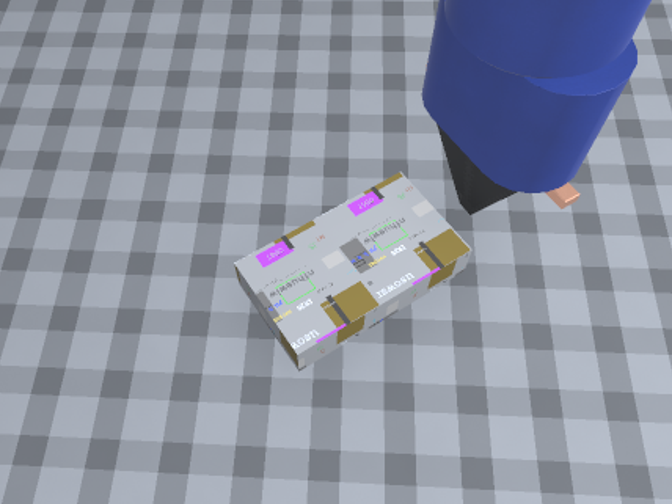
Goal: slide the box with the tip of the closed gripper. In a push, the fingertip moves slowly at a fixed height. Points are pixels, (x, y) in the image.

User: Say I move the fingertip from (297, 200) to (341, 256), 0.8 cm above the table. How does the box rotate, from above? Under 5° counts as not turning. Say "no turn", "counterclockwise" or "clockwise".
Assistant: no turn
